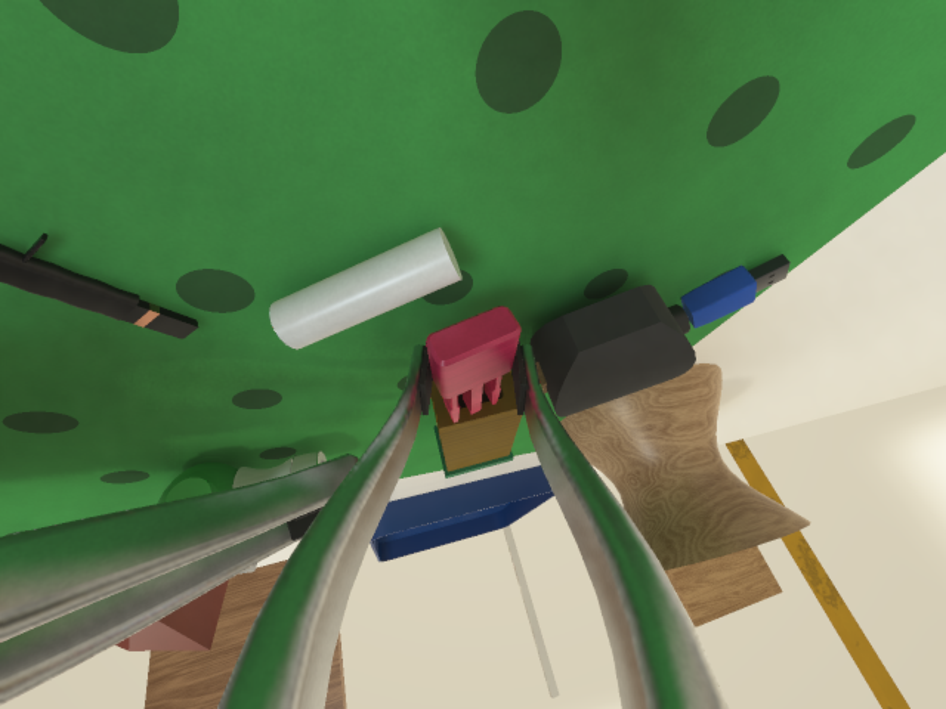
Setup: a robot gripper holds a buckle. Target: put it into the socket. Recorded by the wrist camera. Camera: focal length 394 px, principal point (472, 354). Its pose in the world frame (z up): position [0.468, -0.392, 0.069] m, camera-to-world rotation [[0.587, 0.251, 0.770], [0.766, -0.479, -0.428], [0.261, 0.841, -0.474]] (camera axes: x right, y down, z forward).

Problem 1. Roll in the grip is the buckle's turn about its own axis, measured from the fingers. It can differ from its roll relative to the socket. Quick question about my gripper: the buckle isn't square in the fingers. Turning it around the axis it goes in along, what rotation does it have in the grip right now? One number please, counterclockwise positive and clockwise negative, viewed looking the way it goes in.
26°
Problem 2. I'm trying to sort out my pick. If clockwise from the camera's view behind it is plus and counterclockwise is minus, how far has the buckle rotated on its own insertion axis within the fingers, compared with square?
-26°
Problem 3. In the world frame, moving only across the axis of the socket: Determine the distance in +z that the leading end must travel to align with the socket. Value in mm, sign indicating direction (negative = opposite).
-4.3
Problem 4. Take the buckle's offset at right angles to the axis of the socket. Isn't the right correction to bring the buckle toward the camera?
No
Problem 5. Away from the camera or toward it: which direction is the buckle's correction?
Away from the camera.
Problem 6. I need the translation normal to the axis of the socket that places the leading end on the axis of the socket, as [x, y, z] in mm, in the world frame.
[1.5, 2.0, -4.3]
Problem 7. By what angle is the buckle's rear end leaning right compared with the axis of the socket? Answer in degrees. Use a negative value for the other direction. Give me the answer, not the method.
1
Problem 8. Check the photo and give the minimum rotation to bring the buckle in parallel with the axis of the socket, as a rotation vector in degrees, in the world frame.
[-1, -2, 0]
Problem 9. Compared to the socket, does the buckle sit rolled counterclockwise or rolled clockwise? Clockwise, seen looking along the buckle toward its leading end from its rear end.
Counterclockwise
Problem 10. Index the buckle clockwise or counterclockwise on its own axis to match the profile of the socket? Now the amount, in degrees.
11° clockwise
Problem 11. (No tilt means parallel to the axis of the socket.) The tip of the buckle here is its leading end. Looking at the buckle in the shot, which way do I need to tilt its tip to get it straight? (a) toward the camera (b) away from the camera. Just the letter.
a
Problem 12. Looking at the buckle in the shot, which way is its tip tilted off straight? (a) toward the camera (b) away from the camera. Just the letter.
b
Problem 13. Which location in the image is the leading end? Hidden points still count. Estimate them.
(471, 404)
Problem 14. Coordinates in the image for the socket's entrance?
(475, 394)
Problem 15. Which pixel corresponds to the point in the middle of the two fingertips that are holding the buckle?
(472, 355)
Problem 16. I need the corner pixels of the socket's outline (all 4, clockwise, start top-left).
(445, 390), (498, 378), (504, 397), (450, 410)
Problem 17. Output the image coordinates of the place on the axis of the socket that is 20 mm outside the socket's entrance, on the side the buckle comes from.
(475, 368)
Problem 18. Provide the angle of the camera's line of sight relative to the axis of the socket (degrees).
24
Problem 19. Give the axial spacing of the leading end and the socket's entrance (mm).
1.9
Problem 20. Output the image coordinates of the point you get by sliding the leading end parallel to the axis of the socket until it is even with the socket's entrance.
(471, 406)
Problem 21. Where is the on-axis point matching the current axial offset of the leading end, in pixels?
(475, 391)
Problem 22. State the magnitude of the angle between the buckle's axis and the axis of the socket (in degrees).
2
